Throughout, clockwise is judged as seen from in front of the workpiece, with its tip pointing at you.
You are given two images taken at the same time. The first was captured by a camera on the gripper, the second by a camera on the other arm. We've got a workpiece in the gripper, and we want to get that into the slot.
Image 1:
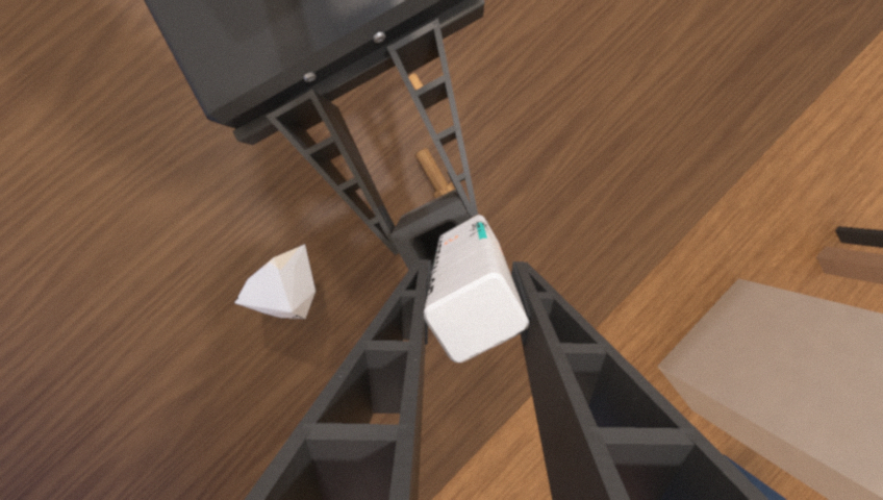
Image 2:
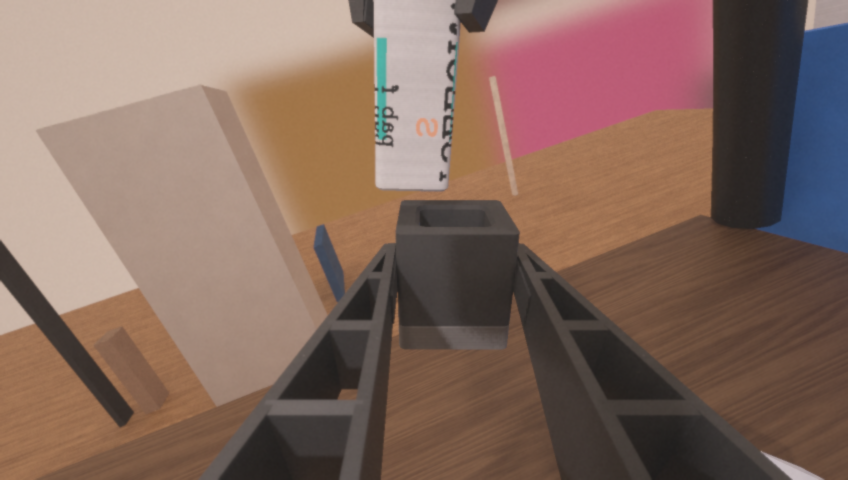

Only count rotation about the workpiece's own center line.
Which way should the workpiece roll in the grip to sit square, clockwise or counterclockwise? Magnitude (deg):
counterclockwise, 32°
